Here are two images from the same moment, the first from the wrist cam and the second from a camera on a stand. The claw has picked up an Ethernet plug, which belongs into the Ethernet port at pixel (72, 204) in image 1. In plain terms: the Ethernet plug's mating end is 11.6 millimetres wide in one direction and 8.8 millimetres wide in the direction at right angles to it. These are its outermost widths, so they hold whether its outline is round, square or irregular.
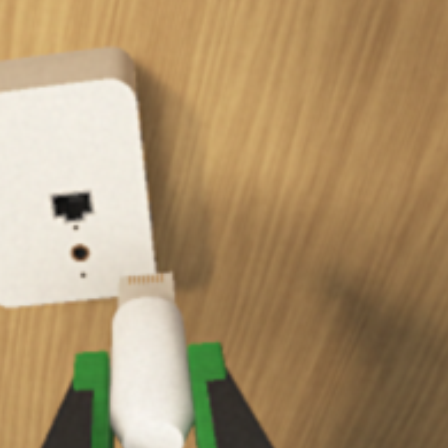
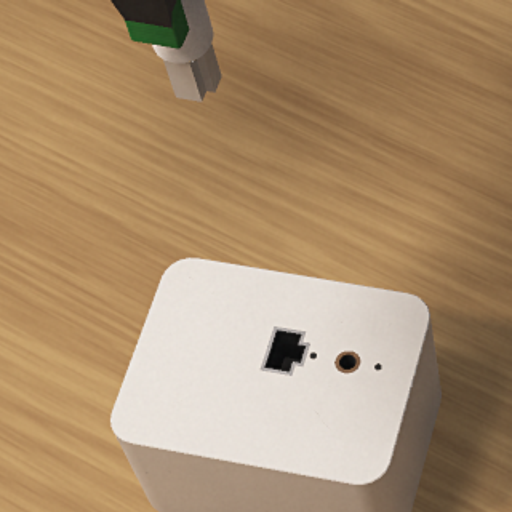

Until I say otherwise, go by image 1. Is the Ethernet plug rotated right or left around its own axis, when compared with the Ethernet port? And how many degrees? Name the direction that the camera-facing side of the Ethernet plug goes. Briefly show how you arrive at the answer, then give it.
Across its tip, its midline runs from (120, 289) to (172, 285)
Matched to the Ethernet port, that would run from (120, 289) to (172, 284)
So it's rolled about 2° right
=> right, 2 degrees
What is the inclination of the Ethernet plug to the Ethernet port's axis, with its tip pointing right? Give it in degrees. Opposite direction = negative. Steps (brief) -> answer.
Tip at (146, 287)
50 mm back along its center line: (152, 440)
If it were straight, that would be at (155, 442)
The difference has a component of 2.8 px left
At about 6.04 px/mm, that's 2.8 / 6.04 = 0.5 mm
Its back end leans asin(0.5 / 50) = 1° that way, so its tip points right
=> +1
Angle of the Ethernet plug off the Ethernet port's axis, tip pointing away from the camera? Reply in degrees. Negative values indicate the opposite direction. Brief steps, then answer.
If it were straight, the Ethernet plug would be seen about 31° from end-on
It's seen about 31° from end-on
Its back end leans 31 - 31 = 0°
=> 0
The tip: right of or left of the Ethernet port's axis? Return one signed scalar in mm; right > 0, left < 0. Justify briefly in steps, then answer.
Tip at (146, 287), Ethernet port at (72, 204)
Gap along the axis ≈ 82.8 mm
Pushed straight in, it lands at (139, 152)
Its miss has a component of 64.3 px right
Scale that way ≈ 3.09 px/mm
Offset = 64.3 / 3.09 = 20.8 mm
=> +20.8
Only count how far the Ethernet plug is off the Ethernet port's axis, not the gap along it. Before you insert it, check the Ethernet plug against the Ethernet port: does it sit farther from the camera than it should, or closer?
Closer
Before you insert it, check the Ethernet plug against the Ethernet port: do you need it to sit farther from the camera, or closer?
Farther
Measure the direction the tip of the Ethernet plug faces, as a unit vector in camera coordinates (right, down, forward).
[-0.03, -0.46, 0.89]
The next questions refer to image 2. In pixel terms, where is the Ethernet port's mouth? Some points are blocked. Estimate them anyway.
(283, 350)
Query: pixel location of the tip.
(197, 81)
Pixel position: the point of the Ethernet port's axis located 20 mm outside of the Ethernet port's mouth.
(271, 312)
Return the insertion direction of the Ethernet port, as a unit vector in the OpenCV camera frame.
[0.05, 0.49, 0.87]
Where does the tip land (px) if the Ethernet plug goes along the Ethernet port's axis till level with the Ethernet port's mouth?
(254, 269)
